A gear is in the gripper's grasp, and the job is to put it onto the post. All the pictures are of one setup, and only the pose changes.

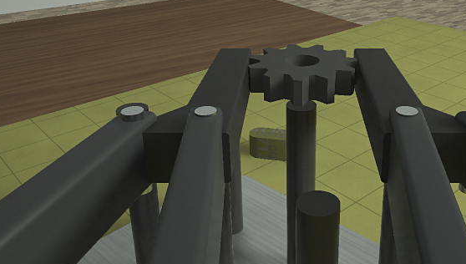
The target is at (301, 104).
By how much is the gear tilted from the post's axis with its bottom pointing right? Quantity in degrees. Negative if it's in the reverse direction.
0

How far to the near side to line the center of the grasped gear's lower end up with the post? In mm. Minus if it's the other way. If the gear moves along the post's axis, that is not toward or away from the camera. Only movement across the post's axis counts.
-4.8

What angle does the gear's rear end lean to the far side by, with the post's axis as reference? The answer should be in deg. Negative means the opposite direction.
0

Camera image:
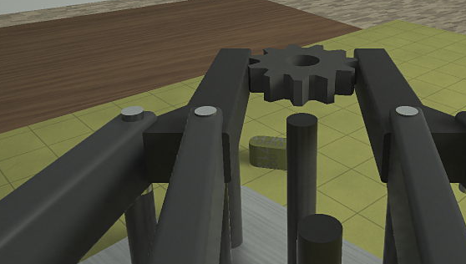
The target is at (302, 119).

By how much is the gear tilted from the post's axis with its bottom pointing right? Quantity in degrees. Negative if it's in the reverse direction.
0

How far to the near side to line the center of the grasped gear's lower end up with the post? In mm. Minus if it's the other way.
0.0

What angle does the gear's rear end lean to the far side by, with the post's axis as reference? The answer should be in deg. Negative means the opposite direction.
0

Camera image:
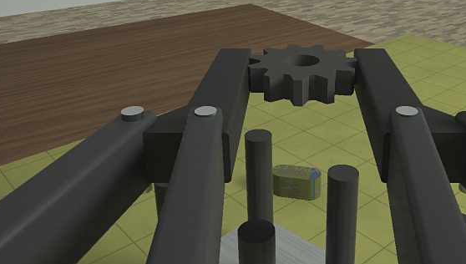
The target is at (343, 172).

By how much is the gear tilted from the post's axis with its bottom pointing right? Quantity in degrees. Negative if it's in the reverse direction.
0

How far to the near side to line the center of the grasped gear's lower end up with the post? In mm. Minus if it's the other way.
+5.7

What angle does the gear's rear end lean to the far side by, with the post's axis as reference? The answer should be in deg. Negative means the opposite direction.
0

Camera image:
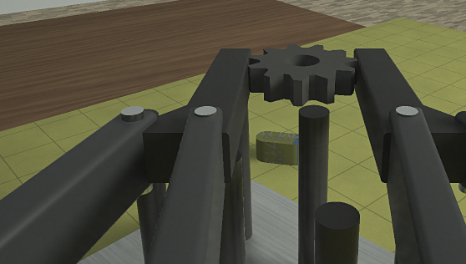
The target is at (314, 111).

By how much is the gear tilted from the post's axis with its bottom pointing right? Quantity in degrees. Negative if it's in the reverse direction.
0

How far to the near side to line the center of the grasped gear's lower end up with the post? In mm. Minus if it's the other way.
-1.8

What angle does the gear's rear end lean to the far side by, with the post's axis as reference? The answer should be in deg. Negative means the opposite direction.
0

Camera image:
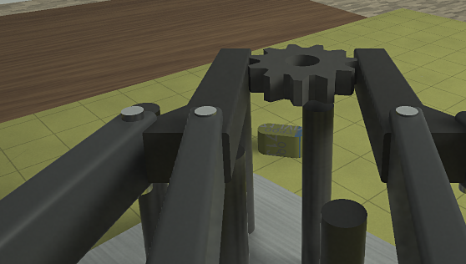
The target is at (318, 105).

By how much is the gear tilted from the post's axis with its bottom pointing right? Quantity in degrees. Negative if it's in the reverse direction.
0

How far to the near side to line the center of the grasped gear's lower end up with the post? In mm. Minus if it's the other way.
+0.3

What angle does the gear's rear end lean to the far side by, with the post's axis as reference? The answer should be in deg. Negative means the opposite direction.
+1

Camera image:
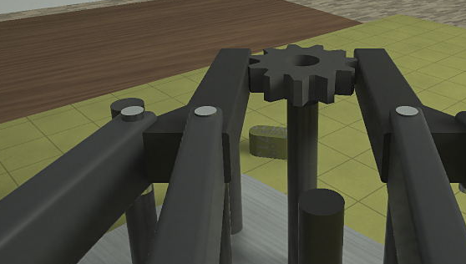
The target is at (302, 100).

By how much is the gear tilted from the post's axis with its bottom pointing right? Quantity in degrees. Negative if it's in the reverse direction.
0

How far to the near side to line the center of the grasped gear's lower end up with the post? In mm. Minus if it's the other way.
-0.2

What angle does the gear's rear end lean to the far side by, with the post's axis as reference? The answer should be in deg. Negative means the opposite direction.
0

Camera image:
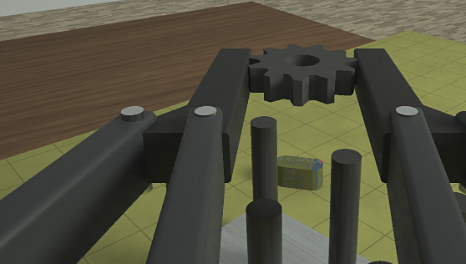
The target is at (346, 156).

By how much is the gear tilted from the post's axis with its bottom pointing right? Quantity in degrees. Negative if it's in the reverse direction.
0

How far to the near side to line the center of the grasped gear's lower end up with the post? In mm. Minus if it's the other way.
-1.0

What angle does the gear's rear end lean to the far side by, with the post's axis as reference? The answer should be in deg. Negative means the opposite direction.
0

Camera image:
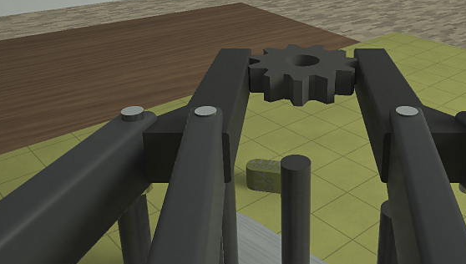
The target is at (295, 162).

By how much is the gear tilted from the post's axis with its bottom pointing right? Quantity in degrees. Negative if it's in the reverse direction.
0

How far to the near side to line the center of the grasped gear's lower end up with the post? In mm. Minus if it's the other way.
+1.5

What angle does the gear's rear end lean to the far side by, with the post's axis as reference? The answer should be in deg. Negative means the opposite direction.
0
